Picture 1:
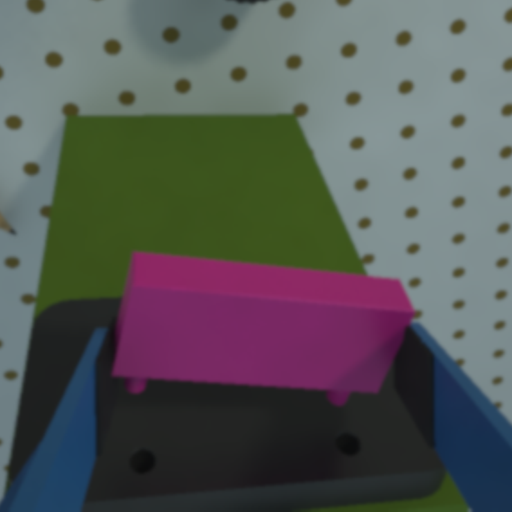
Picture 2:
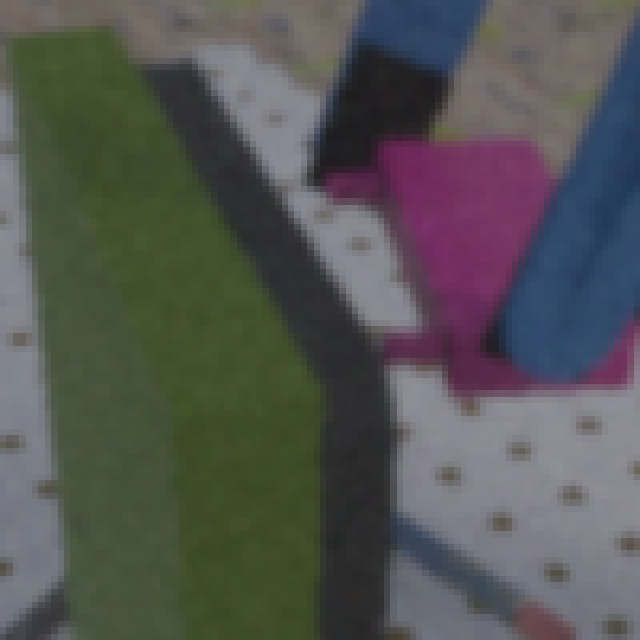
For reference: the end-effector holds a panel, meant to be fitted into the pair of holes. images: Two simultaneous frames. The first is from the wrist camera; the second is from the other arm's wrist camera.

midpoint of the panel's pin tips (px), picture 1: (237, 391)
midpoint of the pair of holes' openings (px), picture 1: (247, 451)
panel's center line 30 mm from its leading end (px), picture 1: (272, 293)
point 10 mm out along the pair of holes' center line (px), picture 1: (251, 422)
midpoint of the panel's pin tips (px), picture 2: (352, 264)
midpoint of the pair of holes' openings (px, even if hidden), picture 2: (277, 241)
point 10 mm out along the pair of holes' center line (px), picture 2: (345, 232)
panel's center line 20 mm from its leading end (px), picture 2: (488, 257)
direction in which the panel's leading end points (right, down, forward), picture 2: [-0.98, 0.09, -0.16]
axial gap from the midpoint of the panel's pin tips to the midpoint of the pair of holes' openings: 12 mm
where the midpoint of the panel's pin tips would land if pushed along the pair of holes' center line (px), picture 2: (272, 275)
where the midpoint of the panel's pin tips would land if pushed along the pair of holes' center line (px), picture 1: (234, 426)

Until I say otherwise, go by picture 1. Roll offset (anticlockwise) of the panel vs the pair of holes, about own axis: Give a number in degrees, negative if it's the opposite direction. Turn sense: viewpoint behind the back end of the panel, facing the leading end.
-1.1

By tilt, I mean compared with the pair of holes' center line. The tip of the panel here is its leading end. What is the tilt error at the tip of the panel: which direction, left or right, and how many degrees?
Left, 9.1°

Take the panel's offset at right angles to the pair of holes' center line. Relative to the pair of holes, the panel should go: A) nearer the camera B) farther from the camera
A

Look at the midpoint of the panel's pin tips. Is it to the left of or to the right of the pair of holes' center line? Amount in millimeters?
left, 4 mm

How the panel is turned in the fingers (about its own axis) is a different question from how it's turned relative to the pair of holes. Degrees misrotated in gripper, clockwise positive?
-4.9°

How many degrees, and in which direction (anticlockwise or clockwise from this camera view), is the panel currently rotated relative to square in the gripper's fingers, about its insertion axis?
4.9°, anticlockwise

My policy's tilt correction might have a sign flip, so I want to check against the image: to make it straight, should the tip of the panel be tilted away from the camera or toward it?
The tip should be tilted away from the camera.

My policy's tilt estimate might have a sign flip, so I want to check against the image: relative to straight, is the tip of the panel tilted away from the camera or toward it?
The tip is tilted toward the camera.
